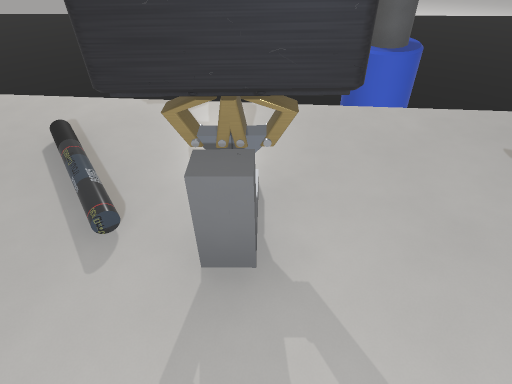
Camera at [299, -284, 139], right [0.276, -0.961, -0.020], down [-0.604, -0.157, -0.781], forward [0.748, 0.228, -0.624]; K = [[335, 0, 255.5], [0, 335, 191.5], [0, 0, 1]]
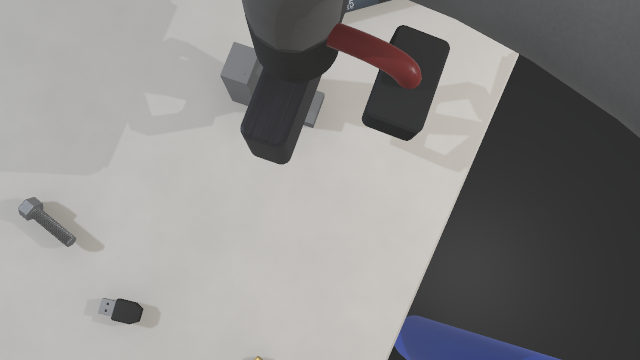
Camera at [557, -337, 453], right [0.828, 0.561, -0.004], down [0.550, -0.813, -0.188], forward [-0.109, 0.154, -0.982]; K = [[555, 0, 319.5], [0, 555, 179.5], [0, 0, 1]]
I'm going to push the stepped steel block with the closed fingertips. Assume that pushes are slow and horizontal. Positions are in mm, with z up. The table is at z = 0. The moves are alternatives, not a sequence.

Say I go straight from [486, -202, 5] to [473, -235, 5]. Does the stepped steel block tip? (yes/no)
no

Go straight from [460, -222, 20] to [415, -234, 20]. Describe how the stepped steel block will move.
It slides along with almost no turn.

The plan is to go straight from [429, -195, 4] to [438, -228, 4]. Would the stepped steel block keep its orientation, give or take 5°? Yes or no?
No

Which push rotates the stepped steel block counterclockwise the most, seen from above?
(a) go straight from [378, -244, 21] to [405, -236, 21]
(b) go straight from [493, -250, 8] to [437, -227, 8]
(b)
